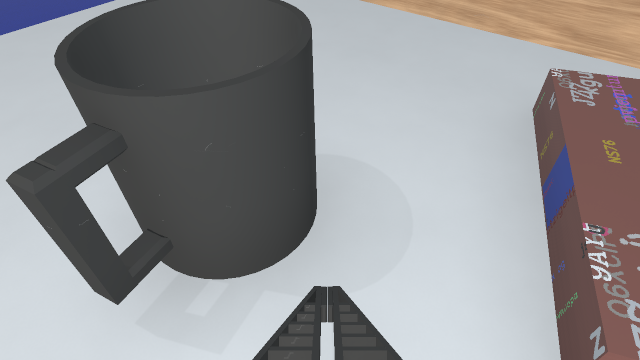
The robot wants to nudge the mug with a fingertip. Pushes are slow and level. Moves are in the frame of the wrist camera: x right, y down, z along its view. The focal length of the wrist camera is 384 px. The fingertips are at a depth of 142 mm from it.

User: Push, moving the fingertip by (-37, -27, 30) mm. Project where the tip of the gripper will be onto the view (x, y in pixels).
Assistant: (242, 213)

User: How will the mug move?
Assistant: It slides along with almost no turn.
